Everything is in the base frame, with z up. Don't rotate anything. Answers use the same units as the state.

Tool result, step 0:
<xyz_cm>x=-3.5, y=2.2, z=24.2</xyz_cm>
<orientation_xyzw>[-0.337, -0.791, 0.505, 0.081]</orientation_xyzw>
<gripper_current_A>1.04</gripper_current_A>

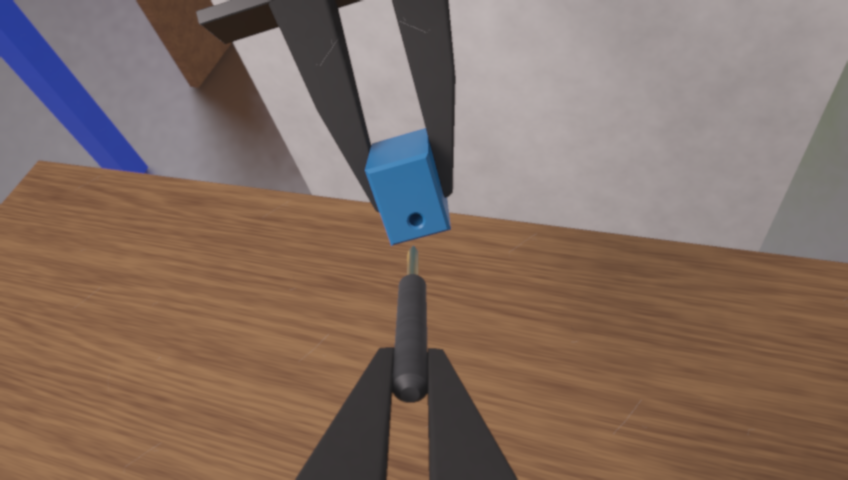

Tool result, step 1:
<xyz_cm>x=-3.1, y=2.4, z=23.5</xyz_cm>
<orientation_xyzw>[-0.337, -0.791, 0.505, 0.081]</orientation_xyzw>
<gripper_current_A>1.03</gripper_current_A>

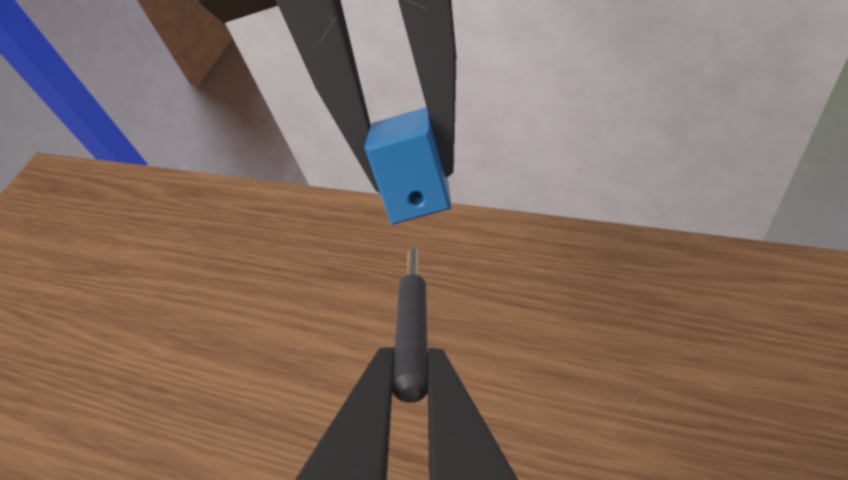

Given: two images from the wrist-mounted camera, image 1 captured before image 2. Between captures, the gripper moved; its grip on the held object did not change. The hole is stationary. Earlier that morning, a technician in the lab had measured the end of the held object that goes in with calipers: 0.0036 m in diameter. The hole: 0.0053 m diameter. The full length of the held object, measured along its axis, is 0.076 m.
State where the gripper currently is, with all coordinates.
x=-3.1, y=2.4, z=23.5
